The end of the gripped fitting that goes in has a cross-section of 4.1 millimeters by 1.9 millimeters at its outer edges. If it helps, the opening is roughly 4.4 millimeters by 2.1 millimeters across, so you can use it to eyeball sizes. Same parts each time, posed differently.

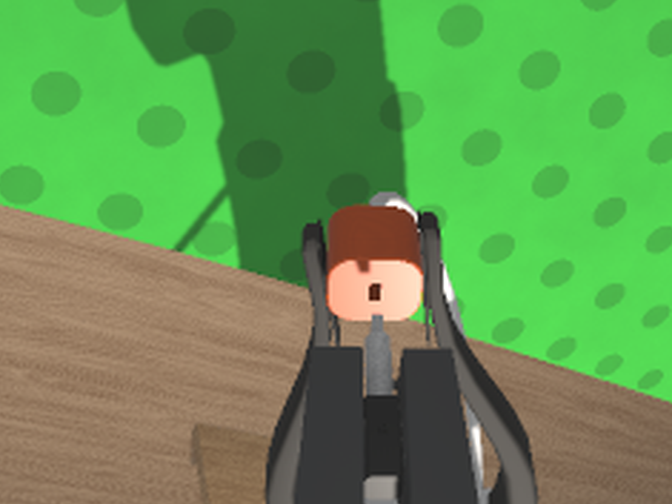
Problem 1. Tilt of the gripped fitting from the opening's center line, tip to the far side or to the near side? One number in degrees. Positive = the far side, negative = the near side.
0
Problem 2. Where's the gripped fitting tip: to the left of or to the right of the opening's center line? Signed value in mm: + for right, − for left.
0.0
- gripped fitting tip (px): (376, 321)

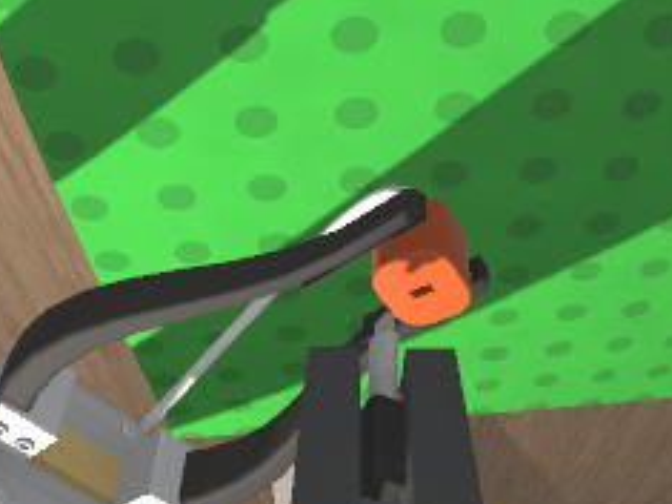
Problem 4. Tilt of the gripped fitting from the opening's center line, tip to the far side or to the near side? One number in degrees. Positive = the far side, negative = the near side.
0
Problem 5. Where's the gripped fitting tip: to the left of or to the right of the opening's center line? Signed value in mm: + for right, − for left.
-6.7
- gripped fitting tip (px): (384, 319)

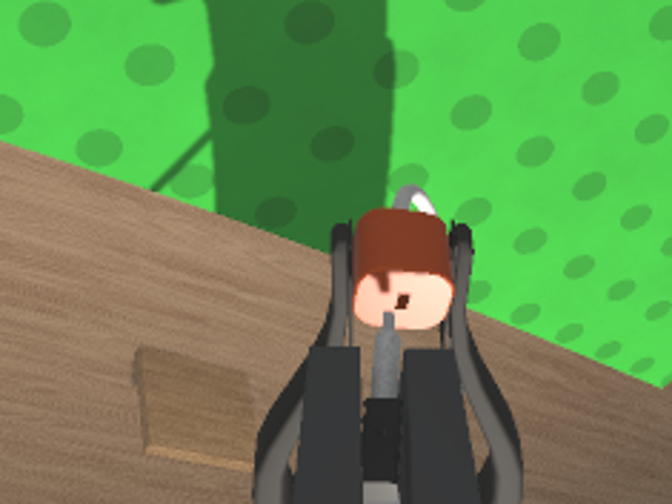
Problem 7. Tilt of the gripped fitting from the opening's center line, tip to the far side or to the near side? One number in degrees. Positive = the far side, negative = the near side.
2
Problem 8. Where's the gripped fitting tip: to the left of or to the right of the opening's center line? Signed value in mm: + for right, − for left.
-2.6
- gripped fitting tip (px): (388, 318)

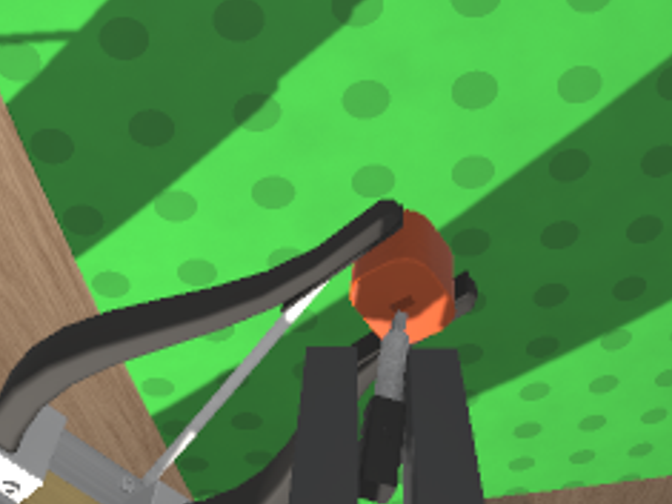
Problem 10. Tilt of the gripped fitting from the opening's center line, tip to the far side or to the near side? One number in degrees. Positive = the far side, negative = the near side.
-8
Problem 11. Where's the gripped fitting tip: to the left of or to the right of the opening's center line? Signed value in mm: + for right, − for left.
-0.5
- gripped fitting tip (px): (398, 319)

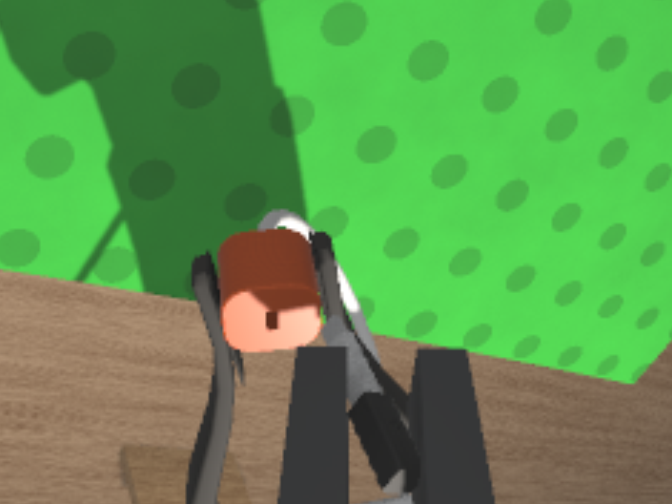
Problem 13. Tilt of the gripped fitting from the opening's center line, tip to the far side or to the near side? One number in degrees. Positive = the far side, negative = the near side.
-1
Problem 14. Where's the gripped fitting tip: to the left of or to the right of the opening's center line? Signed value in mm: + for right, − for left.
10.1
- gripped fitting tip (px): (330, 323)

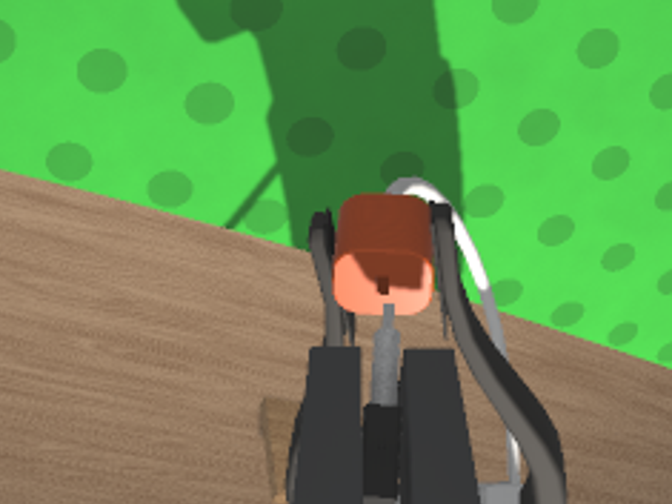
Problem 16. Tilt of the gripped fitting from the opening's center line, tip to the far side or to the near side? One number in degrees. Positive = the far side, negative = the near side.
-12
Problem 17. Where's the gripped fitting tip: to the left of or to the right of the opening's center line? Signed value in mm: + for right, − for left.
1.3
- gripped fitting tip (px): (388, 309)

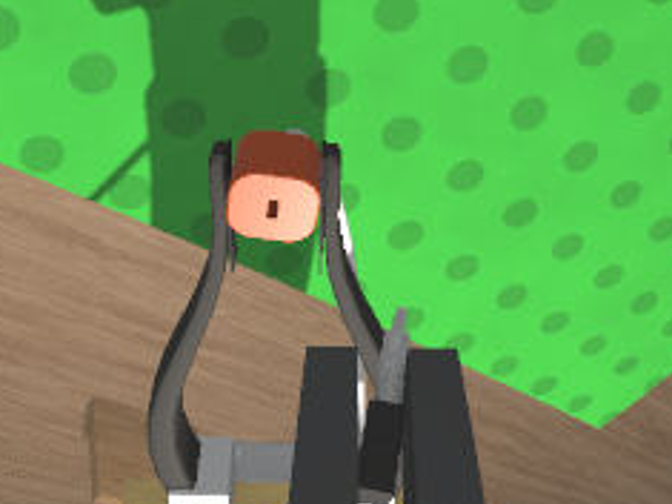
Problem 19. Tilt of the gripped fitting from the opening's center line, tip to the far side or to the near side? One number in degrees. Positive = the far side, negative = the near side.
-9
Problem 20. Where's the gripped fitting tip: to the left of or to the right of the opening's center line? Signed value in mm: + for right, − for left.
23.6
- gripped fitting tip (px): (400, 314)

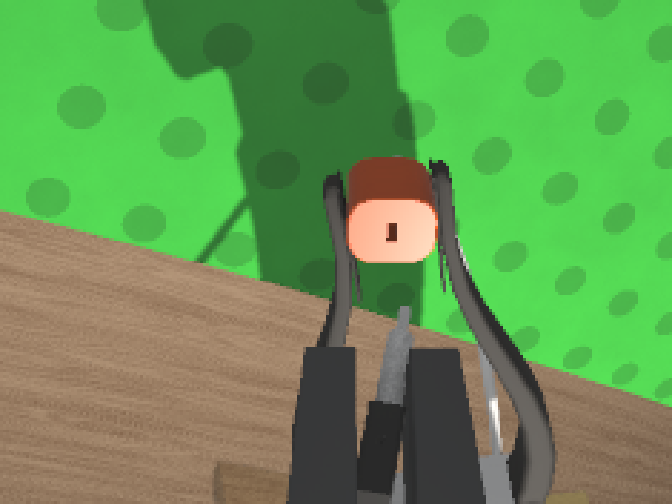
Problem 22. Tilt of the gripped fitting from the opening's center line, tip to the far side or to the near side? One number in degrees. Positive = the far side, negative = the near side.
-13
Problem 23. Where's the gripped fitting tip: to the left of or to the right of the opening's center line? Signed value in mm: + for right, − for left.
1.0
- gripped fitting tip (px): (405, 313)
